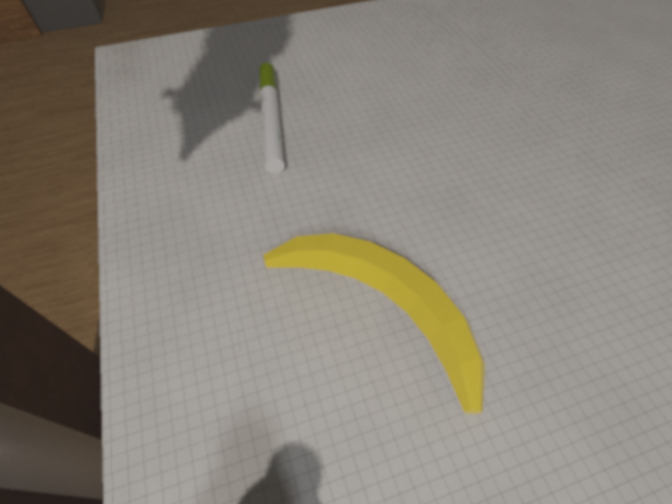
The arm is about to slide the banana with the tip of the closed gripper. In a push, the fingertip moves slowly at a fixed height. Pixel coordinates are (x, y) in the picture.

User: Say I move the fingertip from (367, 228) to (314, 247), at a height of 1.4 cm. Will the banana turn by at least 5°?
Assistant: Yes
